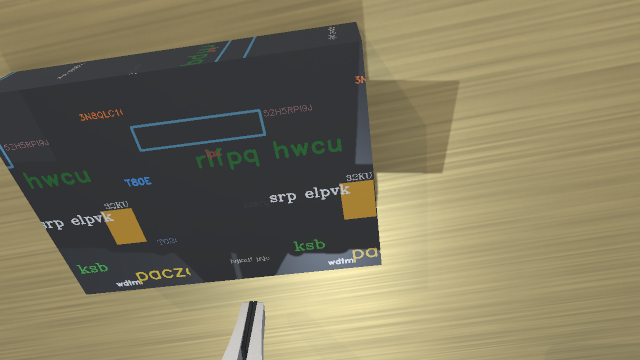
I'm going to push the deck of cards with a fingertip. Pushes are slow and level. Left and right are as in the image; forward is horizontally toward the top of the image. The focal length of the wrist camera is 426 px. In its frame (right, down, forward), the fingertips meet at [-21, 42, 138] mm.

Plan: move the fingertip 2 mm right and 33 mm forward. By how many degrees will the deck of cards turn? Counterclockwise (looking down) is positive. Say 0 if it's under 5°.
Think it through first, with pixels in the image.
The push goes from [254, 307] to [252, 228].
In the image, it goes mostly up.
The center of mass is at [206, 173]. Projected to the push's height, it's at [204, 177].
The push's line passes right of the center of mass.
Pushing up, right of the center of mass, turns it counterclockwise.
Answer: 8
